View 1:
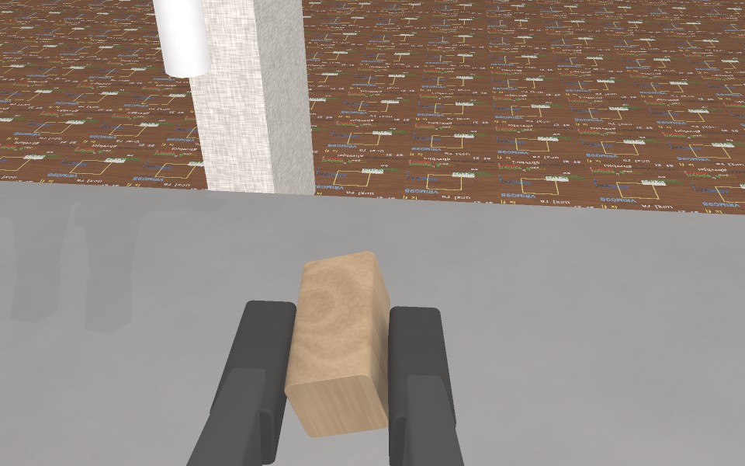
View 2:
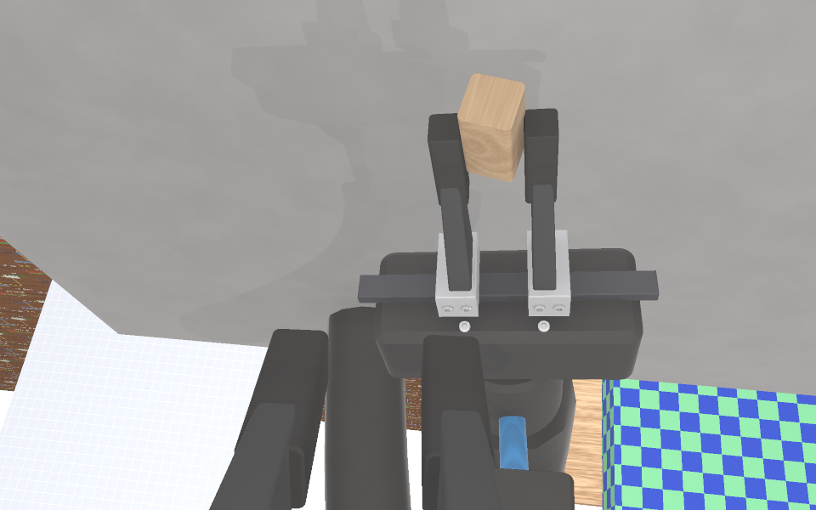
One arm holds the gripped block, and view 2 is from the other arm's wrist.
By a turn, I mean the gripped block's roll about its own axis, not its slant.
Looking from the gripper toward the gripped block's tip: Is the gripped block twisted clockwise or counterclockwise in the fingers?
Counterclockwise
